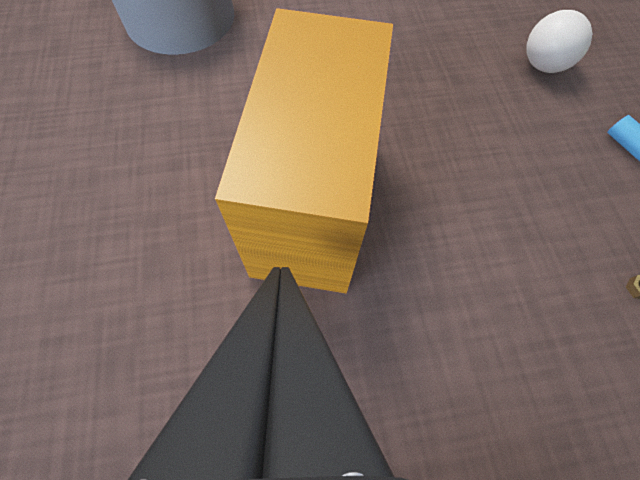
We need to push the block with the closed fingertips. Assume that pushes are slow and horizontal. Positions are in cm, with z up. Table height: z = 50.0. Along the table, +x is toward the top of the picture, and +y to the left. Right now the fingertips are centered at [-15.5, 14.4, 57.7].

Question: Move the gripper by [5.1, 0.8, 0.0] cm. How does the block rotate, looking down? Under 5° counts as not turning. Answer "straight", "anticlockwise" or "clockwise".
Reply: clockwise

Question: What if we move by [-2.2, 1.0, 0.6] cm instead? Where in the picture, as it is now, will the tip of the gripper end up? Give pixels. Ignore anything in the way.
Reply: [250, 337]

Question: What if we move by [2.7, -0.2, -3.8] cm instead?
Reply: [293, 256]

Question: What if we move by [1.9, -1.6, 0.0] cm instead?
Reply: [321, 239]
